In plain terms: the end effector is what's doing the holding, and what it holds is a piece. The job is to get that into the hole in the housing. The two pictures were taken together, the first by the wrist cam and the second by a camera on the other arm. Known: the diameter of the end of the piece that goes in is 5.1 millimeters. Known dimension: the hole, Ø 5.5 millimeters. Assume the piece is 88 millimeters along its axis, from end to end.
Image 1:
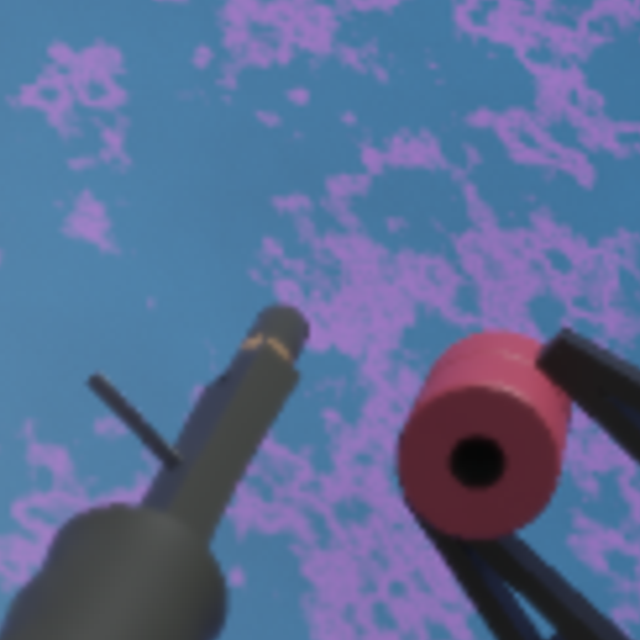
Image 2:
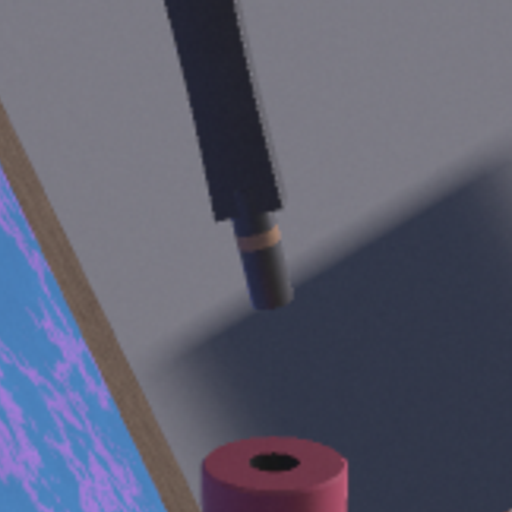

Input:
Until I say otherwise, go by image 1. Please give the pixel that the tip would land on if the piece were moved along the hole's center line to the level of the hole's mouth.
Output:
(302, 304)
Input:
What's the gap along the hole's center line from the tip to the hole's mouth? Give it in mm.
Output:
11.3 mm
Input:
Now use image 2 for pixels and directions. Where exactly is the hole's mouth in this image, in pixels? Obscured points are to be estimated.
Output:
(274, 462)
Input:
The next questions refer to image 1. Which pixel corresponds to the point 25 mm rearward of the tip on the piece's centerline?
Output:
(210, 455)
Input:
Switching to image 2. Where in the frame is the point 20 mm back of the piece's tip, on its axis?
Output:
(234, 135)
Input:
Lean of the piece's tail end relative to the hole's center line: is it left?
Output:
Yes
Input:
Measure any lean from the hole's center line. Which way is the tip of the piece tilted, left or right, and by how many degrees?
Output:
Right, 12.9 degrees
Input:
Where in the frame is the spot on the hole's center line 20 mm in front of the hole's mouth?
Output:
(276, 277)
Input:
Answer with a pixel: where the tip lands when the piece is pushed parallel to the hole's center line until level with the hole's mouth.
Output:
(271, 391)
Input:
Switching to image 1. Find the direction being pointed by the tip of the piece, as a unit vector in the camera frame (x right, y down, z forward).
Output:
[0.35, -0.53, 0.78]
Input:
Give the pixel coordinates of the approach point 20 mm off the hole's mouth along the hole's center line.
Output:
(458, 521)
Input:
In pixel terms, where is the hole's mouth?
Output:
(477, 462)
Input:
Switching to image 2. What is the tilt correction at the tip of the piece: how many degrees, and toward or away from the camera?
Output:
5.6° toward the camera
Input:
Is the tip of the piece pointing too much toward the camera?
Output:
No
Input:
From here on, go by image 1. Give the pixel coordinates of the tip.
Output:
(283, 327)
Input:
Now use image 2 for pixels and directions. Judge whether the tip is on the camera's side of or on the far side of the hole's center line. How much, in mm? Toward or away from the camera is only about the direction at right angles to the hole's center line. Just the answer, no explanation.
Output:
22.7 mm to the far side
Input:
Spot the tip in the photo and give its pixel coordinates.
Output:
(272, 301)
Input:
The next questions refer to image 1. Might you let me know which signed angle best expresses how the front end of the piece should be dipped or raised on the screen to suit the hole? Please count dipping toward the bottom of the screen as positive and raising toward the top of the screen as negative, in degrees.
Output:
+13.5°
